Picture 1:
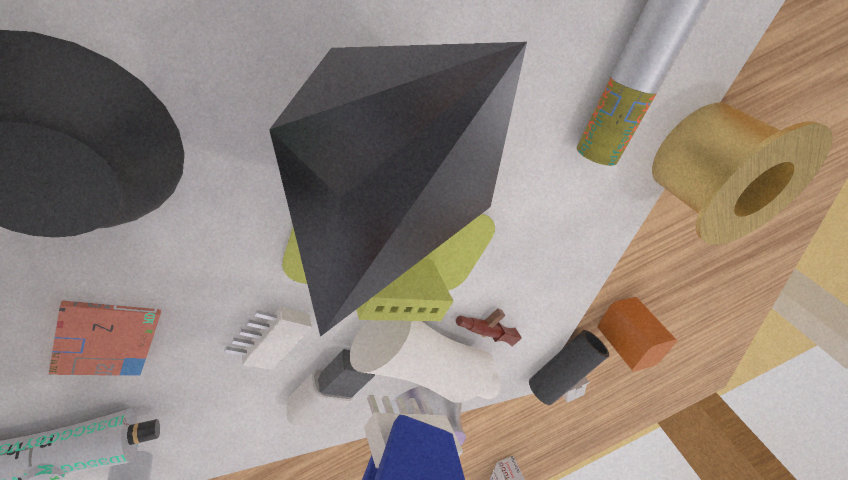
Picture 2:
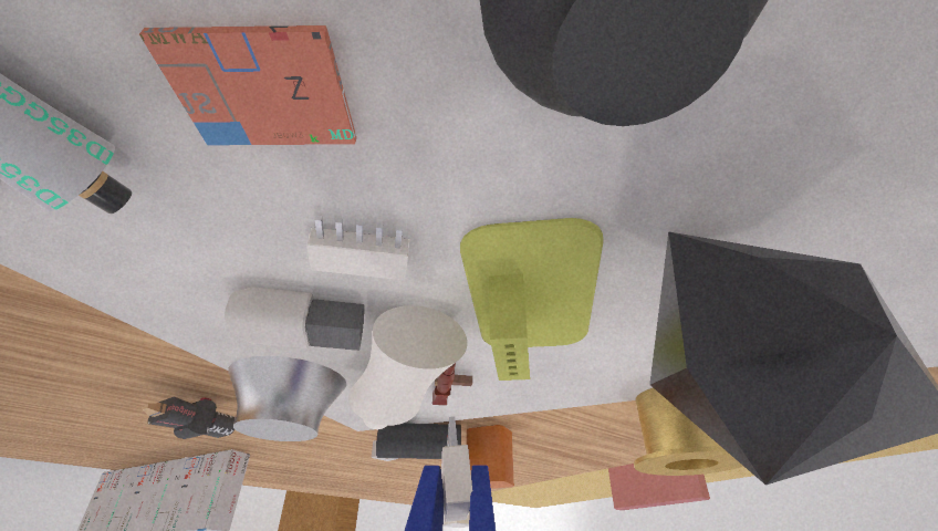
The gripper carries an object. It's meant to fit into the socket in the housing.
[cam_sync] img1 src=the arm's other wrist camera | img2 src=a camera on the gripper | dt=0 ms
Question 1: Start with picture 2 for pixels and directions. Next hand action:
Swing the object's rear end 7° left, pivoting on its leading end. Turn it 11° counterclockwise, as seen from its rear end. Shift the object 17.5 mm right and 1.2 mm to the far side. Then guide it straight in.
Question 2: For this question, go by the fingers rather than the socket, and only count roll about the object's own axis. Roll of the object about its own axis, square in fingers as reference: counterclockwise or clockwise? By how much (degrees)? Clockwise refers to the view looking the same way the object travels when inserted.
6° clockwise
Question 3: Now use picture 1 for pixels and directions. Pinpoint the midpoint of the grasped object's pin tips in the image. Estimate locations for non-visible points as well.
(398, 398)
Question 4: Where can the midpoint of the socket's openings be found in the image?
(408, 310)
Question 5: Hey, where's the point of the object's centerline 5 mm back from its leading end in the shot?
(403, 412)
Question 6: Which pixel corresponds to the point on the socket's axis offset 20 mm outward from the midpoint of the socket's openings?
(429, 362)
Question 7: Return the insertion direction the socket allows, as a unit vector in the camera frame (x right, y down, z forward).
[-0.33, -0.64, 0.69]
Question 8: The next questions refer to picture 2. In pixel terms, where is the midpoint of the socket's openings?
(511, 361)
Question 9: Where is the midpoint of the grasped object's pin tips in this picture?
(450, 430)
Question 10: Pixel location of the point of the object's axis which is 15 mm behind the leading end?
(455, 490)
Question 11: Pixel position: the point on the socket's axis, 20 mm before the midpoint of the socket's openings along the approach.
(514, 430)
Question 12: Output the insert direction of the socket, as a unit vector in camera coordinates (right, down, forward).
[0.01, -0.82, 0.58]
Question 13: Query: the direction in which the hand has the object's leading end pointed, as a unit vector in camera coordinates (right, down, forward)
[-0.11, -0.80, 0.59]
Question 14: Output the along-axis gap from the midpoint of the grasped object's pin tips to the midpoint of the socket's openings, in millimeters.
20.5
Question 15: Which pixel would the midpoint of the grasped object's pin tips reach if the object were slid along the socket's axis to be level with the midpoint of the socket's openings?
(453, 359)
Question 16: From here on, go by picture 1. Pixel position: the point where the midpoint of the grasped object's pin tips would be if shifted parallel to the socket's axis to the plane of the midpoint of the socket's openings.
(380, 344)
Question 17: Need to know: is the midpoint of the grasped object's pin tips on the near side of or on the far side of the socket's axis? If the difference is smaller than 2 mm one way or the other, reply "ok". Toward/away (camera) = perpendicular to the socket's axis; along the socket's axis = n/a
far side
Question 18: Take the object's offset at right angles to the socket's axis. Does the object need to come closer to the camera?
Yes.
